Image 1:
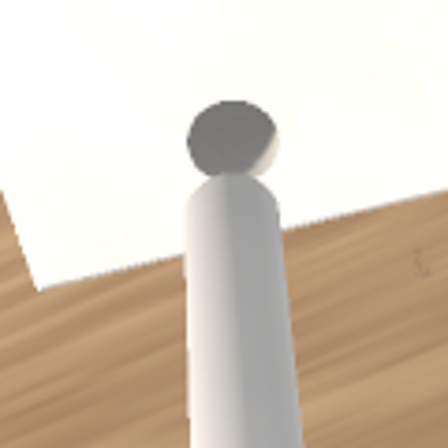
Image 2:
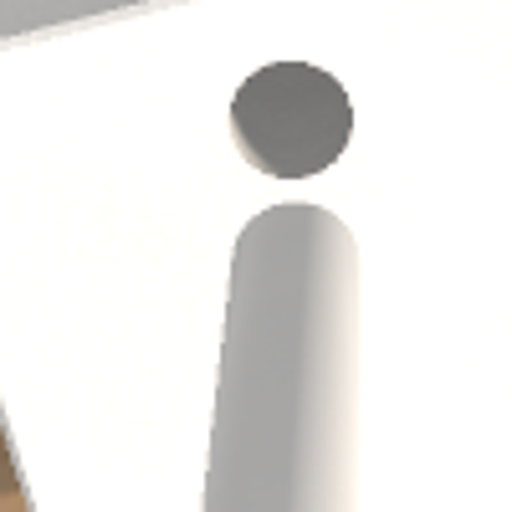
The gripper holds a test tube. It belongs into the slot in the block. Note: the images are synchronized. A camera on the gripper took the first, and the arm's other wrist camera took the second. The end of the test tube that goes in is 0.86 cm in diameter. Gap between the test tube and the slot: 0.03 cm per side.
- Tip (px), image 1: (231, 211)
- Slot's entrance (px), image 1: (233, 142)
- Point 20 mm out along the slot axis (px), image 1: (232, 232)
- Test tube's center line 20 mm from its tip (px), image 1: (238, 321)
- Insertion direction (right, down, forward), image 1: [-0.08, -0.43, 0.90]
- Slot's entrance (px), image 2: (291, 120)
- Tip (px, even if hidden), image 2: (296, 258)
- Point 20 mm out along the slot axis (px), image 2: (295, 208)
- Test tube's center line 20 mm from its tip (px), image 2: (290, 360)
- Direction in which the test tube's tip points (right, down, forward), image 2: [-0.04, -0.27, 0.96]
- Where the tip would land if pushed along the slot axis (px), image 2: (291, 158)
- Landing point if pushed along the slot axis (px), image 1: (232, 115)
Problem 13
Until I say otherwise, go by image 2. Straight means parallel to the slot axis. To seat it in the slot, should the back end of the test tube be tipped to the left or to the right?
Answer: right
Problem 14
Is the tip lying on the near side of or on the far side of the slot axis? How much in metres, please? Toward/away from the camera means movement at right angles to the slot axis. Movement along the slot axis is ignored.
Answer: 0.003 m to the far side
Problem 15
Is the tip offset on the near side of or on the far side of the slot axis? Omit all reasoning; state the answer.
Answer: Far side
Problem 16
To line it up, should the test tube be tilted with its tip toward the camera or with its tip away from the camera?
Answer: Tilt it 2° with its tip toward the camera.
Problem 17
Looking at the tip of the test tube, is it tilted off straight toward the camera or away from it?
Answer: Away
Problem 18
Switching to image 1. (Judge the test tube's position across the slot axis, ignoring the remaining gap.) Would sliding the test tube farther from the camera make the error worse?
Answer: No
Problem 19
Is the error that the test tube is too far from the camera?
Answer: No
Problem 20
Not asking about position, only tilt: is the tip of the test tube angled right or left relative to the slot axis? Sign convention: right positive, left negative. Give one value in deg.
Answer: -2
